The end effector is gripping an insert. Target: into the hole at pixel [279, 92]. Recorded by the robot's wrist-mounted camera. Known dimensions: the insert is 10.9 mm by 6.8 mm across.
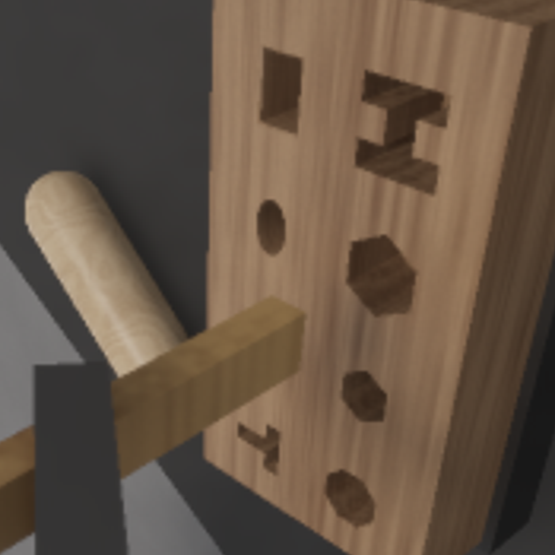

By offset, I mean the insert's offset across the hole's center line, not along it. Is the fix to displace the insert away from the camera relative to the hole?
Yes
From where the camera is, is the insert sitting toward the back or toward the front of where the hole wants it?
front
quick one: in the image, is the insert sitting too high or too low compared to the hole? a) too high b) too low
b
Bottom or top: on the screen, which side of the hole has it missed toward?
bottom
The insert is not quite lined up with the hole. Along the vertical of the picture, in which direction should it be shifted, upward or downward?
Upward
